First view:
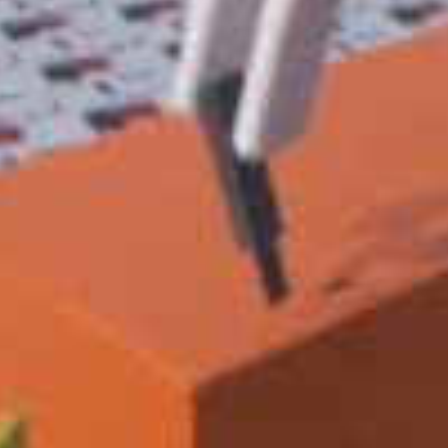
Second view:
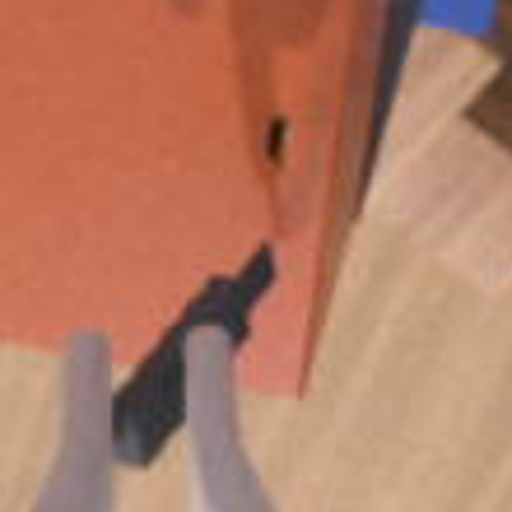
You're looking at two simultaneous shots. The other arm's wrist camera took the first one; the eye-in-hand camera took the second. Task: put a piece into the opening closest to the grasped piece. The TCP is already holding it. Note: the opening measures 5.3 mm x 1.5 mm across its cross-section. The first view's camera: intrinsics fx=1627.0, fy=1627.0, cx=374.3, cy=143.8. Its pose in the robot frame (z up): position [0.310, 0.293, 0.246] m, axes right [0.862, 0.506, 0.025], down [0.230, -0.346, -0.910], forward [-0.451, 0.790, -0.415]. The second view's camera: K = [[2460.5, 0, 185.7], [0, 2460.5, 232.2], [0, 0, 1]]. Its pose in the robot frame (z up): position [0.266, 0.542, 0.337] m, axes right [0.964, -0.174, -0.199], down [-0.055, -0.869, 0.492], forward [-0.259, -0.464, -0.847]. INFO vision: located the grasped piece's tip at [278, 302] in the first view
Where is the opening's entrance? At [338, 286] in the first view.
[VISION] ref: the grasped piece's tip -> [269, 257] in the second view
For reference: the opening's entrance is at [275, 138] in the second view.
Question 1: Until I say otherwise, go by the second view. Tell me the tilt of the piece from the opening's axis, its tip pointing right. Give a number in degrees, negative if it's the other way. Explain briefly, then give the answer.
Tip at [269, 257]
20 mm back along its center line: [170, 381]
If it were straight, that would be at [228, 376]
The difference has a component of 52.9 px left
At about 11.82 px/mm, that's 52.9 / 11.82 = 4.5 mm
Its rear end leans asin(4.5 / 20) = 13° that way, so its tip points right
Final answer: 13

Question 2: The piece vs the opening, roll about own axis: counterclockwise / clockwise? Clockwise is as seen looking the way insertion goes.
counterclockwise

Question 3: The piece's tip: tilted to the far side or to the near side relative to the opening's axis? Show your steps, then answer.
Tip at [269, 257]
20 mm back along its center line: [170, 381]
If it were straight, that would be at [228, 376]
The difference has a component of 29.0 px to the far side
At about 9.68 px/mm, that's 29.0 / 9.68 = 3.0 mm
Its rear end leans asin(3.0 / 20) = 9° that way, so its tip points to the near side
Final answer: near side

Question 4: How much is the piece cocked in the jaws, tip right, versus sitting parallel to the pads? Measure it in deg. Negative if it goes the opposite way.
28

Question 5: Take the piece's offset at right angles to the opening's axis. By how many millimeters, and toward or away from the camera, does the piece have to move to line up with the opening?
10.6 mm toward the camera.

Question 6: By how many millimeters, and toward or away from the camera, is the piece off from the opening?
10.6 mm away from the camera.

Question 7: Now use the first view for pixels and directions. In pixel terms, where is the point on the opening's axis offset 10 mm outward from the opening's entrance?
[340, 215]

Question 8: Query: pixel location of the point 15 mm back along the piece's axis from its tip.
[247, 188]

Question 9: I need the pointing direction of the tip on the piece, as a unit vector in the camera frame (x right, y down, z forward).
[0.22, 0.92, 0.31]

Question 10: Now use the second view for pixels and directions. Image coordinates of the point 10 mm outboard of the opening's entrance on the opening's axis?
[256, 191]

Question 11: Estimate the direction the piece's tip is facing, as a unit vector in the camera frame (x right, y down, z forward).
[0.44, -0.52, 0.73]

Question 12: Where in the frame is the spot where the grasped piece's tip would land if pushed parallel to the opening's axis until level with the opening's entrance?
[273, 244]

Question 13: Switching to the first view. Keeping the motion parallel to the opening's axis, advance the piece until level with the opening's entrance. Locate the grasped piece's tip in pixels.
[278, 319]
